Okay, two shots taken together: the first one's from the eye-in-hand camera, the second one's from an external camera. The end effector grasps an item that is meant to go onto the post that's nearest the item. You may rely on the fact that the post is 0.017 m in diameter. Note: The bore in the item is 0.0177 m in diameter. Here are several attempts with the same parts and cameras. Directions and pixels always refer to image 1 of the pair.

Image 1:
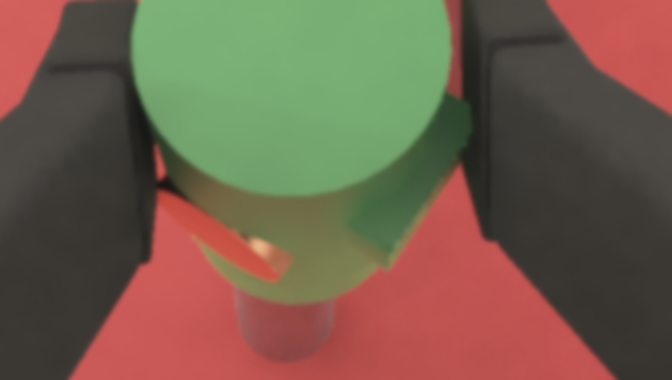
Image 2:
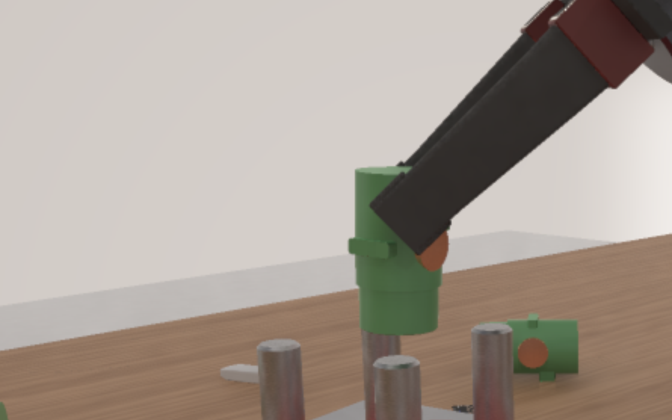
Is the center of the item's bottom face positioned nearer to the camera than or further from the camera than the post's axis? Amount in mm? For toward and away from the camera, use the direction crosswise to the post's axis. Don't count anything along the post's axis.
Nearer, 1 mm
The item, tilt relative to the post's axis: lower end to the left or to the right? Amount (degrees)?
Right, 1°
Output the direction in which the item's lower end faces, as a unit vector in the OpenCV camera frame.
[-0.02, 0.34, 0.94]

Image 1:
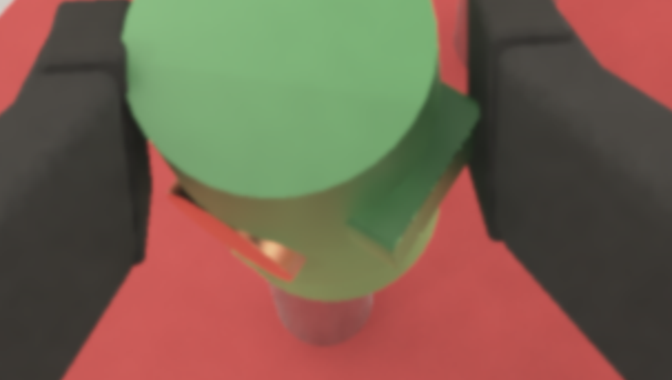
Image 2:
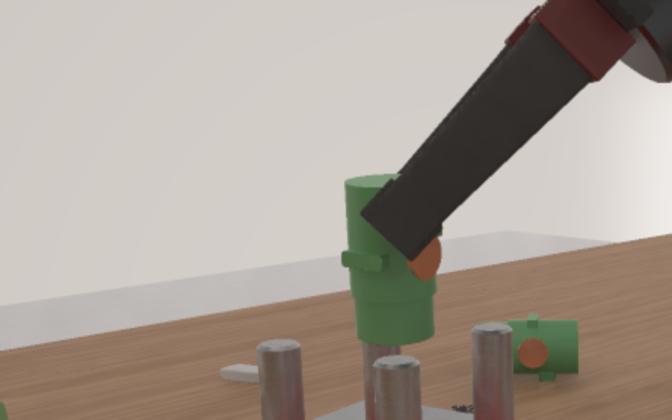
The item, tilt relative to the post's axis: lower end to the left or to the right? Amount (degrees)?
Right, 4°
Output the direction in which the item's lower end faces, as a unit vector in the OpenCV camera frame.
[0.09, 0.33, 0.94]

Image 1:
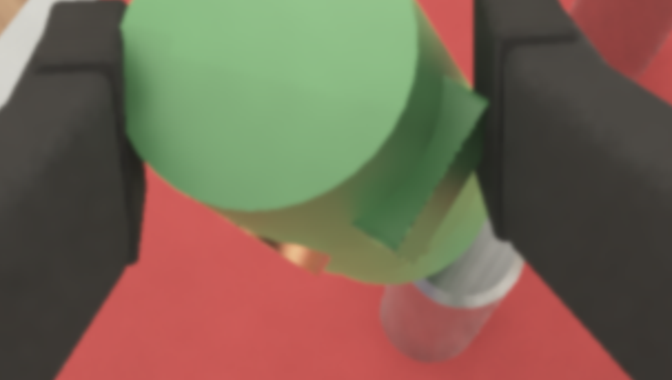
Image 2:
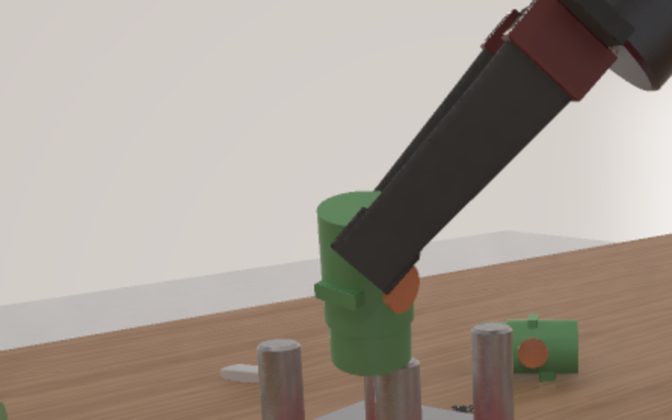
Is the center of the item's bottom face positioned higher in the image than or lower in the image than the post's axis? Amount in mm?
Higher, 8 mm
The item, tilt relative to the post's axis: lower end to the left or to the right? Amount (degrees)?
Right, 16°
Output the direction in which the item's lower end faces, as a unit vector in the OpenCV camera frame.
[0.25, 0.27, 0.93]
